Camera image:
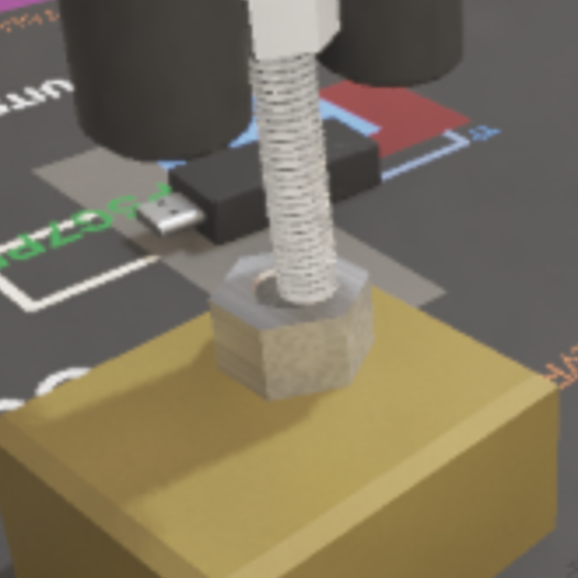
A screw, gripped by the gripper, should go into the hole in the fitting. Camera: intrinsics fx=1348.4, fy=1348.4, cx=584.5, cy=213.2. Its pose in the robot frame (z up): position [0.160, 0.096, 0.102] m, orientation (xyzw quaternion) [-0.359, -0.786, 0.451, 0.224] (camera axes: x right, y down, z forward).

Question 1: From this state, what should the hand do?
Shift the screw 1.6 mm left and 2.6 mm away from the camera. Then slide it straight in.

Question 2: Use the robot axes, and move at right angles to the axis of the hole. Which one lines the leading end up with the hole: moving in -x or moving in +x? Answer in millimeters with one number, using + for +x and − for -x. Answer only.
-0.3

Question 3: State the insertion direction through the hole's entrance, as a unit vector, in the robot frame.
[0.00, 0.00, -1.00]

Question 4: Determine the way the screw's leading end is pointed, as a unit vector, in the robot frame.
[-0.03, 0.00, -1.00]
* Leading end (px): x=308, y=287
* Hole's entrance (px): x=290, y=286
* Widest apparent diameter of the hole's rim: 74 px
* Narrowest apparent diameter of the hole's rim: 38 px
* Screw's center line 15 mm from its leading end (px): x=292, y=152
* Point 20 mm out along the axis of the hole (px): x=273, y=103
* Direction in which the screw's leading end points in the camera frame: [-0.01, 0.86, 0.51]
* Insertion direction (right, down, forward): [-0.03, 0.87, 0.49]
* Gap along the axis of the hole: 1.3 mm
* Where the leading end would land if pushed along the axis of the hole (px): x=309, y=298
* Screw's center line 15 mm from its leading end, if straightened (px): x=296, y=150
